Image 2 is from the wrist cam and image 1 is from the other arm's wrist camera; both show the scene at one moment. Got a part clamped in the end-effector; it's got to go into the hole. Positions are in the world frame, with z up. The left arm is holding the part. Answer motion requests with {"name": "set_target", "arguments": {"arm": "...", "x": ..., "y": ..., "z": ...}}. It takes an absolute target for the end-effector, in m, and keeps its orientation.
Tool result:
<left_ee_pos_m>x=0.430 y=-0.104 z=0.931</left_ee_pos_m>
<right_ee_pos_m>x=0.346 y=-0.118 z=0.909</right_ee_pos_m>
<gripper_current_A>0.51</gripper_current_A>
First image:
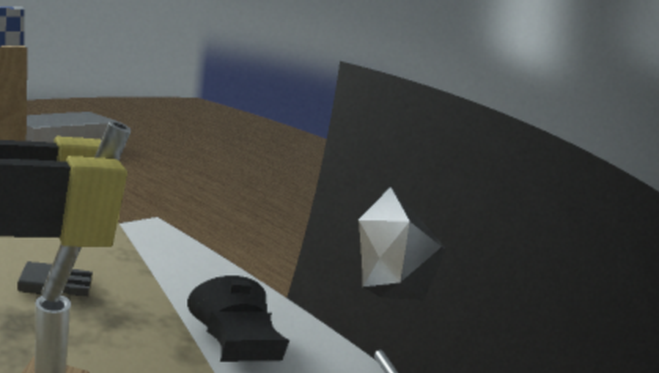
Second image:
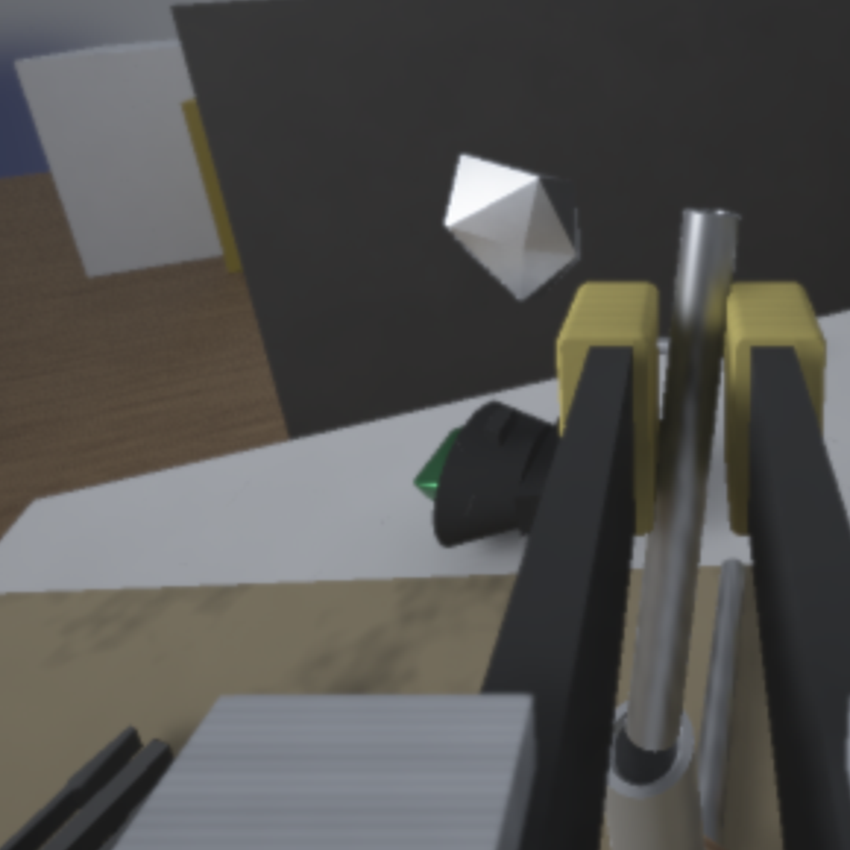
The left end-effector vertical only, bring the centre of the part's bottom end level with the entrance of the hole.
{"name": "set_target", "arguments": {"arm": "left", "x": 0.430, "y": -0.104, "z": 0.926}}
